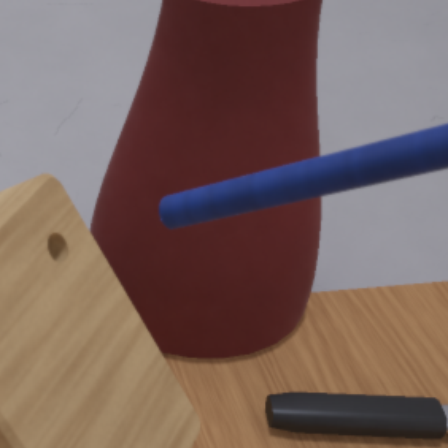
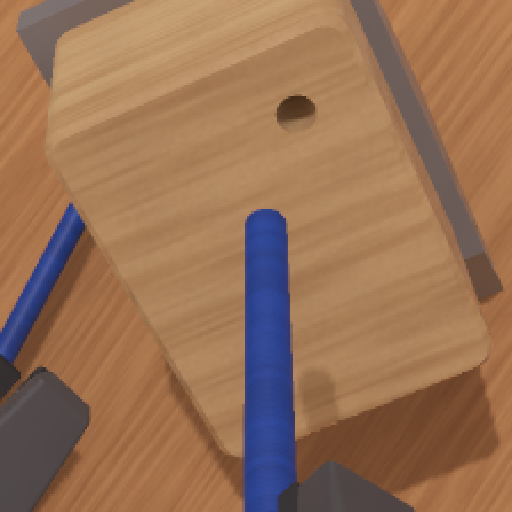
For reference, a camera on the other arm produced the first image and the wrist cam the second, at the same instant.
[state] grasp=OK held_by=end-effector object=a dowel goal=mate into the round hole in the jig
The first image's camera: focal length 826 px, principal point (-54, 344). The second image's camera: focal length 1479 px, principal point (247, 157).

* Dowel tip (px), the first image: (167, 213)
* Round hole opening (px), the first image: (58, 247)
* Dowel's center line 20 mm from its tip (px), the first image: (313, 178)
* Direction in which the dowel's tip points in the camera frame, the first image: [-0.62, 0.07, 0.78]
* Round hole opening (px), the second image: (296, 114)
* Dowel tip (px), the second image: (265, 224)
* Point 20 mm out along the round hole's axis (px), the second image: (314, 199)
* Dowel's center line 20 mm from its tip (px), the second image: (267, 349)
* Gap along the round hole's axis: 2.39 cm
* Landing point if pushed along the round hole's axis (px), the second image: (250, 119)
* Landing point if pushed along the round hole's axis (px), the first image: (36, 255)

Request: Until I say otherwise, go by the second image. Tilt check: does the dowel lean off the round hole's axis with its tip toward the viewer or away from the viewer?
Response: Toward

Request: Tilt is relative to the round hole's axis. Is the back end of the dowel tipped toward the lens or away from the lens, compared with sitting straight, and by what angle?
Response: Away from the lens, 3°

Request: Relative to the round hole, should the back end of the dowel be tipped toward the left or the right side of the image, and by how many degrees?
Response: Toward the right side, 4 degrees

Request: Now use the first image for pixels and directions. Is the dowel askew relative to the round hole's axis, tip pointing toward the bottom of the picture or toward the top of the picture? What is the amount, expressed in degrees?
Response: 4° up

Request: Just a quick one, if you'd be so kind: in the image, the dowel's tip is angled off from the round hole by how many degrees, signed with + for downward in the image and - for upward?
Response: -4°
